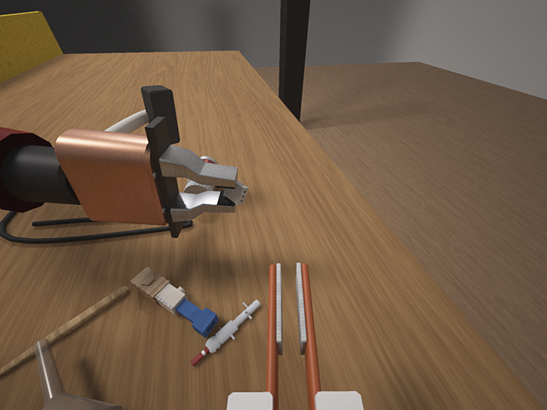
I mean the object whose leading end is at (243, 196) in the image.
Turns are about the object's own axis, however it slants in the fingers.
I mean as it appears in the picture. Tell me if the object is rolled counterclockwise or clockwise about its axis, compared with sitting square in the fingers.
Clockwise
